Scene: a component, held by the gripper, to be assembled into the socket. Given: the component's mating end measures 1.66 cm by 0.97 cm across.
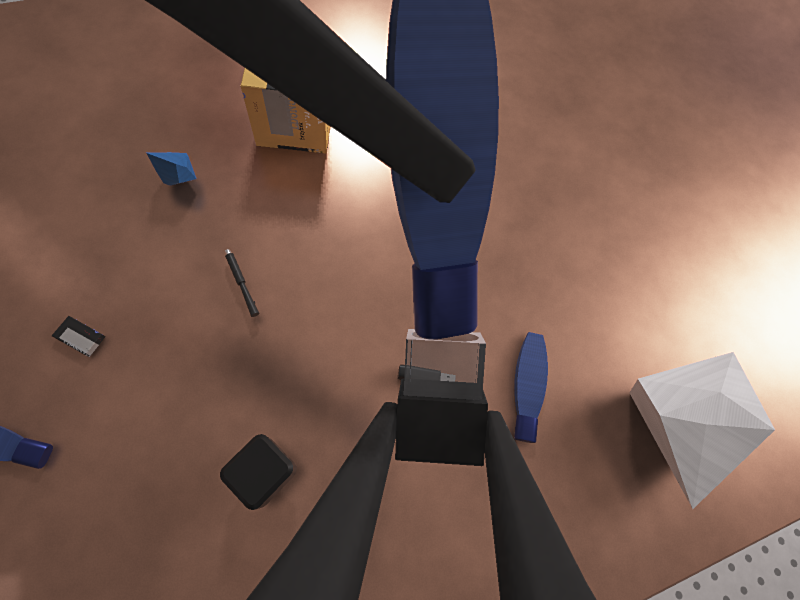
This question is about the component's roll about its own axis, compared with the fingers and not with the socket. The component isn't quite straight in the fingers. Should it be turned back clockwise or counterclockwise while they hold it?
It should be turned back clockwise, 20 degrees.
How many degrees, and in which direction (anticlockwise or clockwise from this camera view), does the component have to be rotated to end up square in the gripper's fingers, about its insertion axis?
20°, clockwise
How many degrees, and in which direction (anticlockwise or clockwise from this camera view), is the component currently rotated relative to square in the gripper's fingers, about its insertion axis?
20°, anticlockwise
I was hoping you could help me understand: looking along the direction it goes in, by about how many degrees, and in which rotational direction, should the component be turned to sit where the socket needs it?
20° clockwise
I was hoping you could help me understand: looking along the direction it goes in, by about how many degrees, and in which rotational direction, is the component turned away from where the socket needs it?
20° counterclockwise
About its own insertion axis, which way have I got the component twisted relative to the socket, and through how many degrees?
Counterclockwise, through 20 degrees.
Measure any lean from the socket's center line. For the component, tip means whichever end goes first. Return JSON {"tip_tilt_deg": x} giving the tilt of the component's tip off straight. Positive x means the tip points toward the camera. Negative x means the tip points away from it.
{"tip_tilt_deg": -14}
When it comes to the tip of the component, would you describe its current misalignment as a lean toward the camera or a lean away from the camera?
Away
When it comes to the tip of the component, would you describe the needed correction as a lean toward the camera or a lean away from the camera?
Toward
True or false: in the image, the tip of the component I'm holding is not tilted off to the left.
True
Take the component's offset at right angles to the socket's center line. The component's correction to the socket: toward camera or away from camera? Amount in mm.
Away from camera, 11.4 mm.
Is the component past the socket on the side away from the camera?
No
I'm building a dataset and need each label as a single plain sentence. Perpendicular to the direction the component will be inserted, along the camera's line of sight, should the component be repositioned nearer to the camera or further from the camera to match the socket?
It should be repositioned further from the camera.
